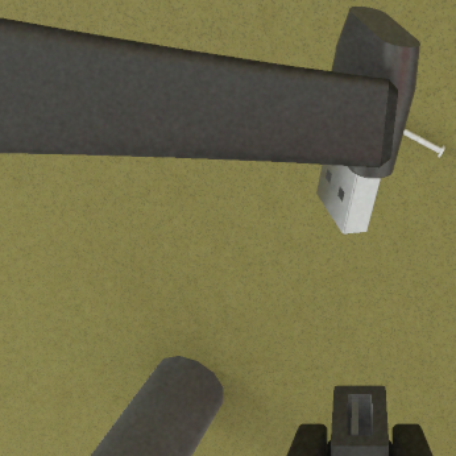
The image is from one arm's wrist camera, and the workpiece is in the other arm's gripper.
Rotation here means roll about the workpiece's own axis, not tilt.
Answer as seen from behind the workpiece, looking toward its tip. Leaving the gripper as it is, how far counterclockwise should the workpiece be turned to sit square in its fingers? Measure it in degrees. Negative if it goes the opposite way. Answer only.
-28
